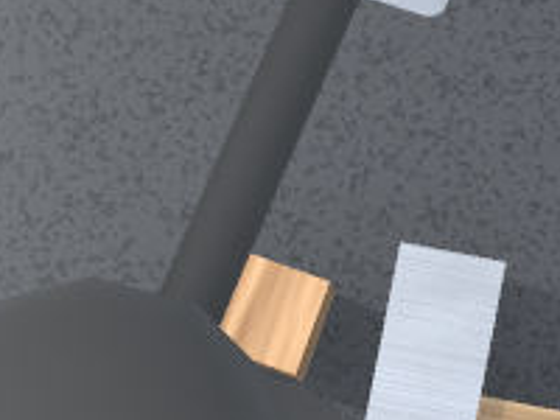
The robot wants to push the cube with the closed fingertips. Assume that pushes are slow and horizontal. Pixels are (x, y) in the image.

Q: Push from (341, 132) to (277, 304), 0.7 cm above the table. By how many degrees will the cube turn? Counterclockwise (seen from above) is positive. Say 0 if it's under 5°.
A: 0

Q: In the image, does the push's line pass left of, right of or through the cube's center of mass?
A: Through it

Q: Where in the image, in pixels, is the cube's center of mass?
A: (270, 316)
